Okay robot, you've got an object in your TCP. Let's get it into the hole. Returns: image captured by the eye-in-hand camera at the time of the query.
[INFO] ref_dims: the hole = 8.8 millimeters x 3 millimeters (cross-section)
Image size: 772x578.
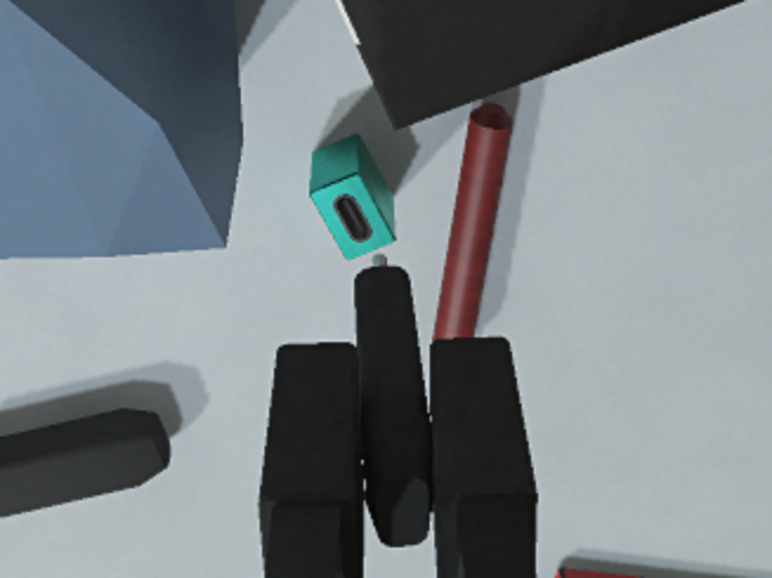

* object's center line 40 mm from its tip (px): (400, 485)
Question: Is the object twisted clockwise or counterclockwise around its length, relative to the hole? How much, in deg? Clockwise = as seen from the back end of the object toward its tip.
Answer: clockwise, 23 degrees
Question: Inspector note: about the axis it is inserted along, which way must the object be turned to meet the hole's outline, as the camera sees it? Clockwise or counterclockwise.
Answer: counterclockwise
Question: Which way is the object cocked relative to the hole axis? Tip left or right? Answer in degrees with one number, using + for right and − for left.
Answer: -2
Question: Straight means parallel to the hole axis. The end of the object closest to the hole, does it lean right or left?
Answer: It leans left.
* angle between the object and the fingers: 3 degrees
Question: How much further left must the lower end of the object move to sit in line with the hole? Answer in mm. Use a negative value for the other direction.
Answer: 4.2
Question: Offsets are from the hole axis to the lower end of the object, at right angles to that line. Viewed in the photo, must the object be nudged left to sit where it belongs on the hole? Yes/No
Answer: Yes
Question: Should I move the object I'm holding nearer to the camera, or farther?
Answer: I should move it nearer.
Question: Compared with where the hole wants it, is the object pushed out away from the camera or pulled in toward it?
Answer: Pushed out
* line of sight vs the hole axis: 35 degrees
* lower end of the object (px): (379, 274)
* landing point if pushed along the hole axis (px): (378, 234)
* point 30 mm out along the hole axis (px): (352, 346)
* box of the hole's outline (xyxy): [336, 197, 369, 239]
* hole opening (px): (352, 218)
